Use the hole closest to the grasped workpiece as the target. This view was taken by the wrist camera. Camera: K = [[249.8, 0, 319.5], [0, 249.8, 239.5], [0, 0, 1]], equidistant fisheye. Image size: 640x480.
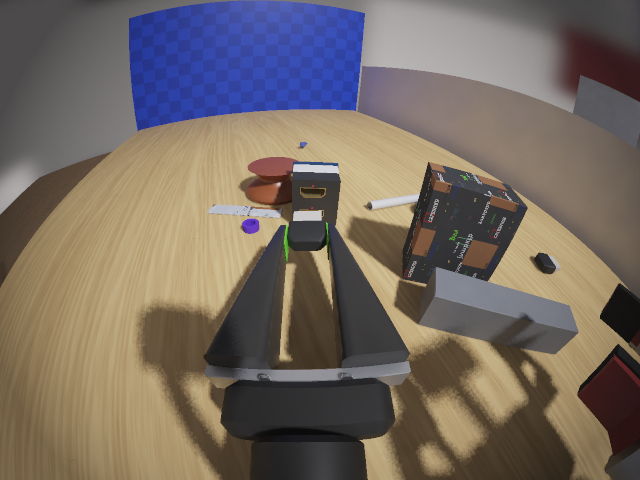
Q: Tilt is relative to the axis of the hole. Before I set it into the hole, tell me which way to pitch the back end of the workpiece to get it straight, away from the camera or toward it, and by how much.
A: Toward the camera by 4°

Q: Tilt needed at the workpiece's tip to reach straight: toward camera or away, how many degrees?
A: Away, 4°

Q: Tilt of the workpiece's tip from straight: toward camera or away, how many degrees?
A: Toward, 4°

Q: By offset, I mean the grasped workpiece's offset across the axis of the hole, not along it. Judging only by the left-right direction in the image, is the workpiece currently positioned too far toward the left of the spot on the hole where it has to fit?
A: Yes

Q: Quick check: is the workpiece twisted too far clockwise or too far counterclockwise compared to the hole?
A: counterclockwise

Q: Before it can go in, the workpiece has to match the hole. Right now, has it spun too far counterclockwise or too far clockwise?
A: counterclockwise

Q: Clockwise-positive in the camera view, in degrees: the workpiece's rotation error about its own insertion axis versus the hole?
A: -4°
